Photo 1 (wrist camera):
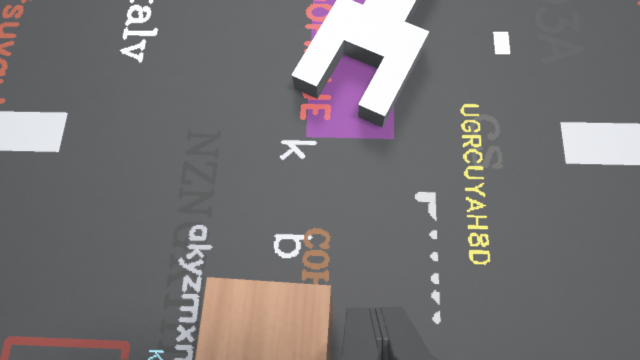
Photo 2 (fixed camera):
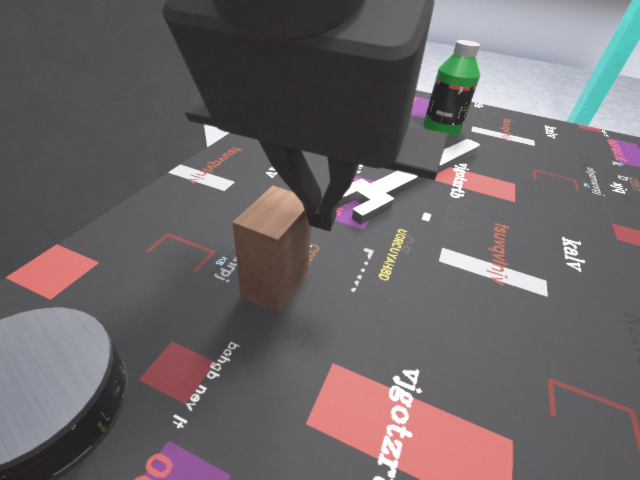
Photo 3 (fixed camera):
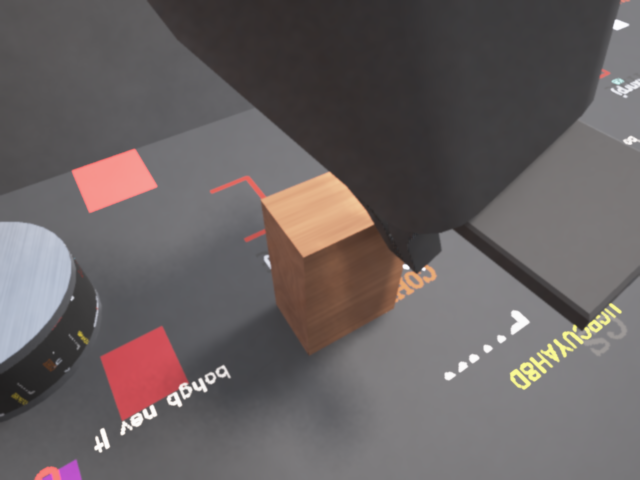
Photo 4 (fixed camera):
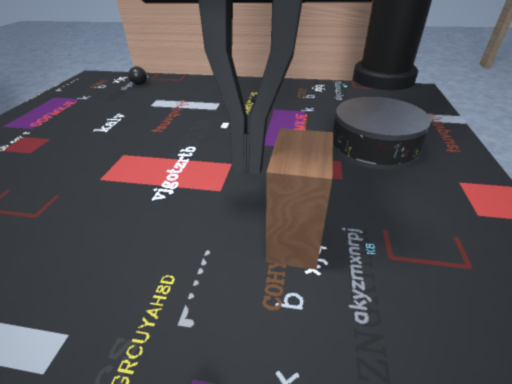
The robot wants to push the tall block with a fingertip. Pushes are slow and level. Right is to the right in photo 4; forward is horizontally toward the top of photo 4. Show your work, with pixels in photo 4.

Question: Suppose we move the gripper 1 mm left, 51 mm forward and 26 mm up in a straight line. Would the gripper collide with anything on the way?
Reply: Path of the gripper's tip: (247, 170) to (245, 89)
Height above the table: 65 mm to 91 mm
Nothing is in the way.
Answer: No
